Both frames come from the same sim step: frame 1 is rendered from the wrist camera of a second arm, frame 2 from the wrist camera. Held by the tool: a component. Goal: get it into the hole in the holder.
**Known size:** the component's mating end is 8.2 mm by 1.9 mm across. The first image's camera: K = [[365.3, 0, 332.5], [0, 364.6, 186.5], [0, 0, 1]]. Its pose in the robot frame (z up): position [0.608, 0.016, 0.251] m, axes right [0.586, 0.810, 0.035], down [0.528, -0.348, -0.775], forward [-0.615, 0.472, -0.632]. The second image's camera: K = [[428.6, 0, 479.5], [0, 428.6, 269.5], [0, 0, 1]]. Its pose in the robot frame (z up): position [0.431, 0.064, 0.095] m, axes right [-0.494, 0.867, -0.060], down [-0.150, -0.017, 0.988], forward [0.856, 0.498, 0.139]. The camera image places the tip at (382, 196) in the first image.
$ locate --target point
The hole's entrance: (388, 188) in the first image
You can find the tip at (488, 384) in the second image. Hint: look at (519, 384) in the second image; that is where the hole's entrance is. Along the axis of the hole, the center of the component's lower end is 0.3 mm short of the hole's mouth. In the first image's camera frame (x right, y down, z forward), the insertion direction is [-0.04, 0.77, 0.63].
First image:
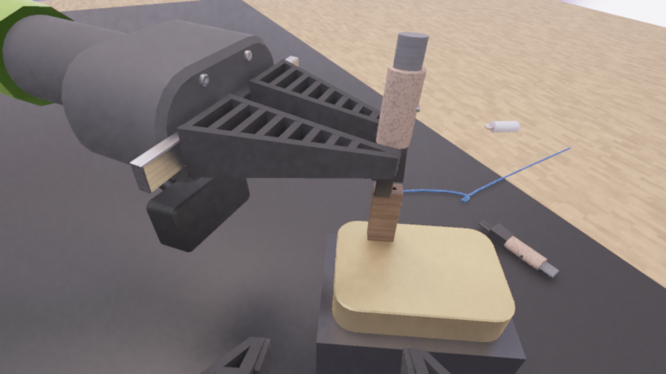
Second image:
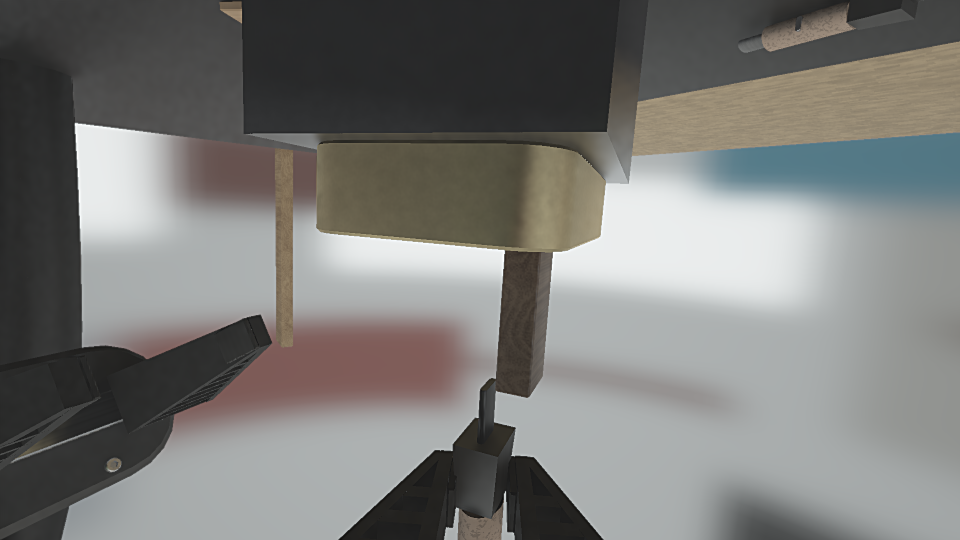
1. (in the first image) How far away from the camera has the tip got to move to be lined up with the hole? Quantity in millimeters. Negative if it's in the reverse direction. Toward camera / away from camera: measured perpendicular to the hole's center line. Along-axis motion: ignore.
7

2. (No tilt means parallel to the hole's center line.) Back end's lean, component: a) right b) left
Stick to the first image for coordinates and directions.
a

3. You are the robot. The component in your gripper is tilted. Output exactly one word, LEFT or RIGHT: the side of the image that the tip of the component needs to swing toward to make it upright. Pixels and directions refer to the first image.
RIGHT

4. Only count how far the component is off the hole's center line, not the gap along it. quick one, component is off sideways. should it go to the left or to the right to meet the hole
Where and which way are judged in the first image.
to the right

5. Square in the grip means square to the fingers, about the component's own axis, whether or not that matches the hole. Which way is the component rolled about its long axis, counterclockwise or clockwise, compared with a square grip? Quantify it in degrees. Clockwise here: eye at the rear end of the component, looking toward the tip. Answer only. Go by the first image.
Counterclockwise, 19 degrees

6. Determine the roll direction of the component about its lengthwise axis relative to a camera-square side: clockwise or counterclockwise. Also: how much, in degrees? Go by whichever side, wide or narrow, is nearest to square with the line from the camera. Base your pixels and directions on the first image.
Counterclockwise, 10 degrees

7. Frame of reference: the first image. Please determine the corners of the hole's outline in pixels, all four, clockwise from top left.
(379, 186), (396, 187), (396, 190), (379, 188)

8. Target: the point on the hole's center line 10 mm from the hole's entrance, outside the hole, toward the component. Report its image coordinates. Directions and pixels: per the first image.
(390, 172)

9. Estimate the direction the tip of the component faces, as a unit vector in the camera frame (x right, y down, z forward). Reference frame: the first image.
[-0.06, 0.77, 0.63]

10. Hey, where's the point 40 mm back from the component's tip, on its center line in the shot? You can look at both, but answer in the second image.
(480, 529)

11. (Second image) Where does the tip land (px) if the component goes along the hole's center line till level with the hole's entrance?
(488, 383)

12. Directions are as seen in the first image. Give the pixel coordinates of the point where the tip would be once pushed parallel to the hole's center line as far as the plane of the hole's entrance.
(382, 196)

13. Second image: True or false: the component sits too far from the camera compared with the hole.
False
